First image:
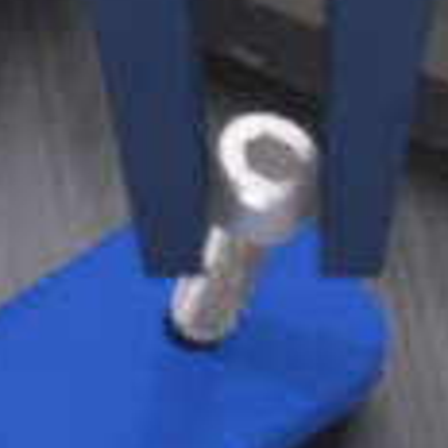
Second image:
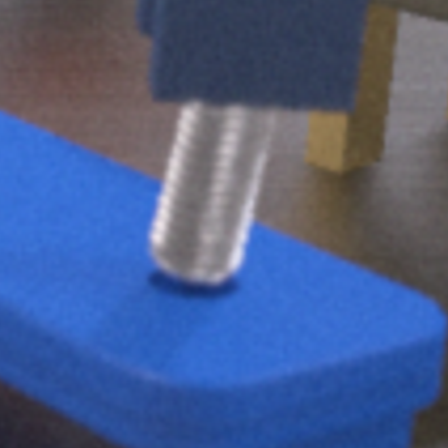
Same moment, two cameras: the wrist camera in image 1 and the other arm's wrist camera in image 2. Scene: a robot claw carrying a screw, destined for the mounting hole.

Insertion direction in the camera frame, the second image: [-0.04, 0.91, 0.41]
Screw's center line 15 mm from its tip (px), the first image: (246, 214)
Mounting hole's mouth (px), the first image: (196, 321)
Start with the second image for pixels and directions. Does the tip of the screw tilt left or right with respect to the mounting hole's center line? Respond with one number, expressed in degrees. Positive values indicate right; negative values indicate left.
-7
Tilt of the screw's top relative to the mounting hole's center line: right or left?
Right
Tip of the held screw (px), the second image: (192, 257)
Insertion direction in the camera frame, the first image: [0.00, 0.32, 0.95]
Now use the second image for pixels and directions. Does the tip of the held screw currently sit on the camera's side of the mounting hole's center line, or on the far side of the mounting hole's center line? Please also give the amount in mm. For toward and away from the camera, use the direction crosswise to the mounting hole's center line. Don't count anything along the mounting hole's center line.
Camera's side, 0.7 mm
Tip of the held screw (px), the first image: (202, 313)
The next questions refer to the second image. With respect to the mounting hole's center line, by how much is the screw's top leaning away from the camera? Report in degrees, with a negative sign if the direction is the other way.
-15
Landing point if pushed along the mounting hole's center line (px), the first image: (203, 324)
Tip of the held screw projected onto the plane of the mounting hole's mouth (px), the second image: (190, 285)
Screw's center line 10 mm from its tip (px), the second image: (224, 130)
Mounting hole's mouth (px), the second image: (193, 282)
